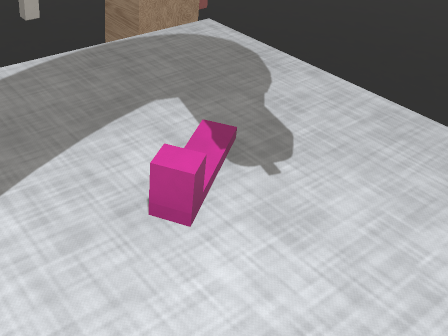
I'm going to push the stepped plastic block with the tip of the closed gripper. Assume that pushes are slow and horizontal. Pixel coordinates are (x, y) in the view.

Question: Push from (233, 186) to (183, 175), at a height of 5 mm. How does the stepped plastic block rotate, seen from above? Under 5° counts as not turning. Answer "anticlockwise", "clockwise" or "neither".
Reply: anticlockwise
